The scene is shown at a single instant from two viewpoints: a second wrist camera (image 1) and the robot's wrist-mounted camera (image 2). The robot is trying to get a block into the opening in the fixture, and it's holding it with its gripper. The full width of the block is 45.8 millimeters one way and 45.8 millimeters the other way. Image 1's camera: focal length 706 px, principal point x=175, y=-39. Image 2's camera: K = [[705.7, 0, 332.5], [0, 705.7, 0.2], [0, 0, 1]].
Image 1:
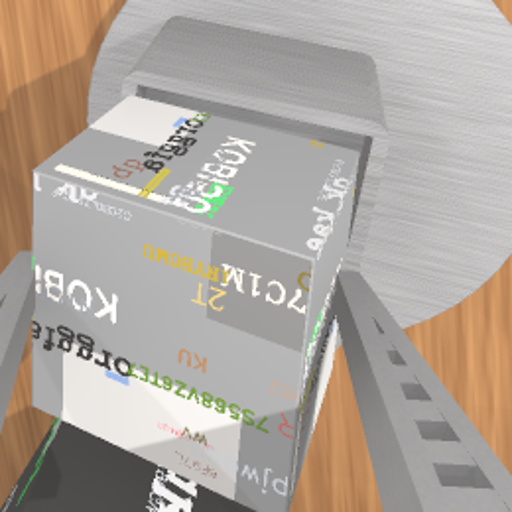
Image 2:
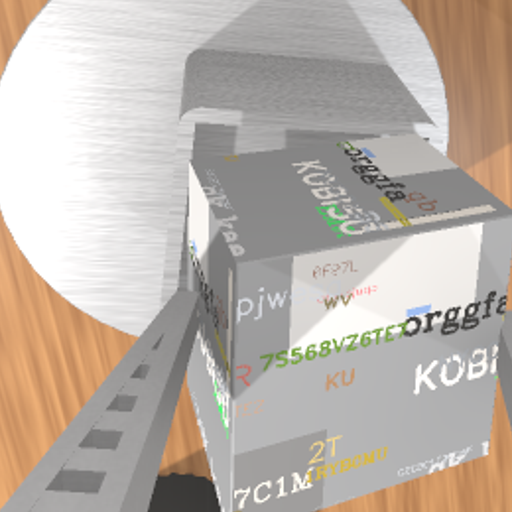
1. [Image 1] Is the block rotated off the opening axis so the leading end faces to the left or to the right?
right

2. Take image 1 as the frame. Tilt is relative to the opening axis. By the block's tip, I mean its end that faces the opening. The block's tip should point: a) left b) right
a

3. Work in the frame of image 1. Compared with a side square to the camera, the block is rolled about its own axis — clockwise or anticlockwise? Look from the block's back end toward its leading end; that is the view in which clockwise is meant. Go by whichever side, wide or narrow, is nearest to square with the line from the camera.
anticlockwise

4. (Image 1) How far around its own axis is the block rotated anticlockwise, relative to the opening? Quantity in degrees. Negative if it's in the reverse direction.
5.0

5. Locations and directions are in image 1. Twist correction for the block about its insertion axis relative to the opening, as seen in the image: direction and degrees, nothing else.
clockwise 5.0°

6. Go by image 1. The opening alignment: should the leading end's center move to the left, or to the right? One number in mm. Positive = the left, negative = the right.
-0.2

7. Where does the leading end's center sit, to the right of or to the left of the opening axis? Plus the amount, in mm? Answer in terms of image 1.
left, 0.2 mm
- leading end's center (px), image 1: x=229, y=227
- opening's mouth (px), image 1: x=233, y=214
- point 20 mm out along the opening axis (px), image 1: x=218, y=277
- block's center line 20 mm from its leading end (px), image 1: x=188, y=289
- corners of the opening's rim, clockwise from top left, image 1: x=137, y=84, x=373, y=137, x=326, y=340, x=110, y=281
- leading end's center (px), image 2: x=304, y=253
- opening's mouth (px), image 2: x=300, y=237
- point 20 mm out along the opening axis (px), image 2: x=314, y=299
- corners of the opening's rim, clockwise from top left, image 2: x=195, y=122, x=429, y=137, x=392, y=338, x=172, y=337
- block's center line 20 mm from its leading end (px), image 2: x=344, y=316
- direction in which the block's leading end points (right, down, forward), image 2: [-0.38, -0.22, 0.90]
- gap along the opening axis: 5.2 mm
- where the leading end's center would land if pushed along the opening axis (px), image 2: x=301, y=239
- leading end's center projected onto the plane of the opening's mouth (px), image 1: x=232, y=212

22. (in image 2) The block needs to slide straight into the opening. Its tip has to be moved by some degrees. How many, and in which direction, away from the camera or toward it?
2.7 degrees, away from the camera.
